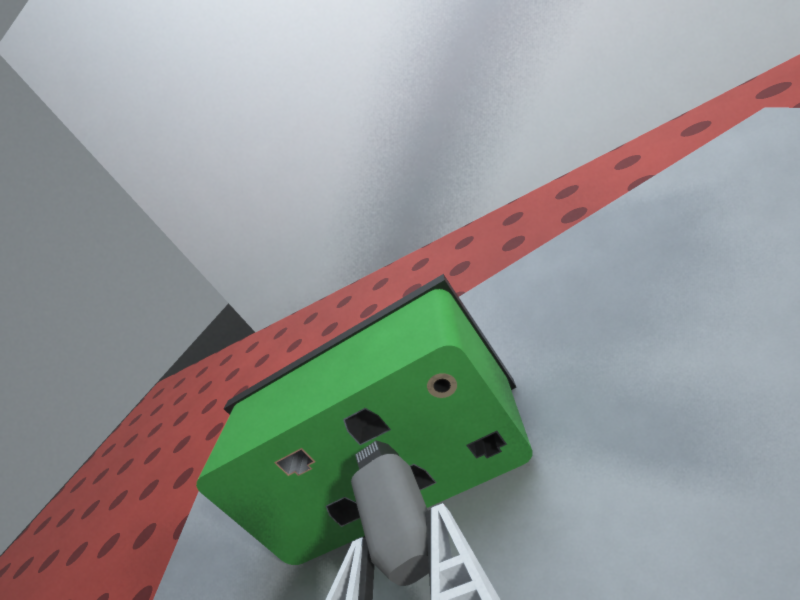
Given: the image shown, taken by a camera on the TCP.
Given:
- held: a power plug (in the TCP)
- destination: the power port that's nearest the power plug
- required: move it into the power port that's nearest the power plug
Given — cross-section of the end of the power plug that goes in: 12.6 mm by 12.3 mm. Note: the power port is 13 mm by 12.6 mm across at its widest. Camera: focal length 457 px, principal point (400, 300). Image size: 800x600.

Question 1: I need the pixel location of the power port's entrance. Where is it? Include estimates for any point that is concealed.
(364, 425)

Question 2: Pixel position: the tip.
(374, 454)

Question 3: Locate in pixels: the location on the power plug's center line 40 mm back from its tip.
(411, 565)

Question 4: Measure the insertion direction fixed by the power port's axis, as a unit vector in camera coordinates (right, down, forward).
[0.00, -0.44, 0.90]

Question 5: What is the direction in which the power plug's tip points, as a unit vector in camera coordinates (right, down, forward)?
[-0.30, -0.50, 0.81]

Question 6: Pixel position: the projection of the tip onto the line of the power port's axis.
(362, 445)

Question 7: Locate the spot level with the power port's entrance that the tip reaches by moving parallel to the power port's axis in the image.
(376, 435)

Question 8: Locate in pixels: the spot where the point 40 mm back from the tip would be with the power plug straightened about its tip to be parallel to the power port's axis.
(367, 563)

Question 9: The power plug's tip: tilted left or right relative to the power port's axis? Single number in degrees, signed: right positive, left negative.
-18

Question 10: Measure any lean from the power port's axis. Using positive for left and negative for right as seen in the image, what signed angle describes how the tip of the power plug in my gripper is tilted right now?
18°

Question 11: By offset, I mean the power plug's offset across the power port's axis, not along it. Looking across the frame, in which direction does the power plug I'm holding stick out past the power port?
To the right.

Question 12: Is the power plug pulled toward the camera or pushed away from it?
pushed

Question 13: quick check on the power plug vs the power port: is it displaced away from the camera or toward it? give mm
away from the camera, 4 mm

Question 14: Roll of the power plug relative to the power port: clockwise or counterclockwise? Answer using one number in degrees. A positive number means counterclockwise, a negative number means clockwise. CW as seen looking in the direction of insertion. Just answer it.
-1

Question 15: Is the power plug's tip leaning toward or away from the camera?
It's leaning toward the camera.

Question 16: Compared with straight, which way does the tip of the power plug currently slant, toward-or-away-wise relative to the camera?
Toward the camera
